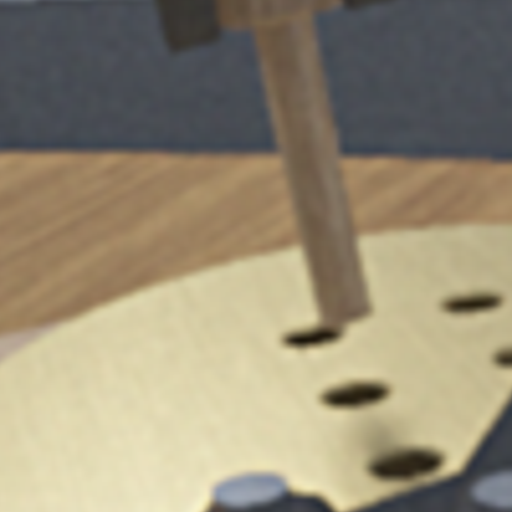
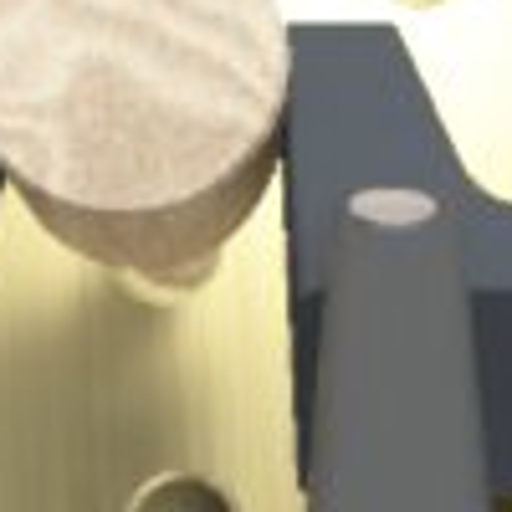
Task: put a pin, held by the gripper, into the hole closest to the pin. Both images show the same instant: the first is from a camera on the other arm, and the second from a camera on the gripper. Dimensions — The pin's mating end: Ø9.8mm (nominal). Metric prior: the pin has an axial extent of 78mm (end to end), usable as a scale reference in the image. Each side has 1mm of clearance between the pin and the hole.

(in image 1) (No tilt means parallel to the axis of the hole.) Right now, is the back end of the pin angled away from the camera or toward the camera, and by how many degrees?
Away from the camera, 4 degrees

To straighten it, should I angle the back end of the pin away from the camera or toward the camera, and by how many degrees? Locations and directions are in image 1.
Toward the camera, 4 degrees

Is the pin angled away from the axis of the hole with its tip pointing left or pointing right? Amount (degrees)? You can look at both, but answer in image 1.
5° right

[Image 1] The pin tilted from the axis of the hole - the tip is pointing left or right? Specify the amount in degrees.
5° right

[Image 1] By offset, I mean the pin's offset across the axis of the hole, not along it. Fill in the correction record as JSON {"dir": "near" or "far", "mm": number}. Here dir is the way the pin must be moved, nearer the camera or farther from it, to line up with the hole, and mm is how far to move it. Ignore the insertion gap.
{"dir": "far", "mm": 1.0}

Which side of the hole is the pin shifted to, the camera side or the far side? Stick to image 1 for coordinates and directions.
The camera side, 1.0 mm.

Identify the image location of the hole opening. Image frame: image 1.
(355, 393)

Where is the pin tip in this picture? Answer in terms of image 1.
(346, 317)

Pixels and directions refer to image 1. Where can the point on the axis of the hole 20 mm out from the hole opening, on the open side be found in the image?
(341, 286)

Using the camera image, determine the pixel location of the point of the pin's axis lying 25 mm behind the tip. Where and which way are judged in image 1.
(315, 178)

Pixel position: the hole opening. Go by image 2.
(163, 243)

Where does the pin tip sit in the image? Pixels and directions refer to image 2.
(170, 242)

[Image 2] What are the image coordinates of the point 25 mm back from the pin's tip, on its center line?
(160, 200)

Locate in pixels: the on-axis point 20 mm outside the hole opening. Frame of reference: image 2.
(172, 228)

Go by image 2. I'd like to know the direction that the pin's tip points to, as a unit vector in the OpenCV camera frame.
[0.00, 0.22, 0.98]

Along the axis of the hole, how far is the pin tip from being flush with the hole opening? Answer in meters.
0.0146 m

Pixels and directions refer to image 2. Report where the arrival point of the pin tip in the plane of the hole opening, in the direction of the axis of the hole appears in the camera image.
(164, 252)

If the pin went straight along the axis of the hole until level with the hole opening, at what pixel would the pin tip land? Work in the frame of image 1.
(357, 395)
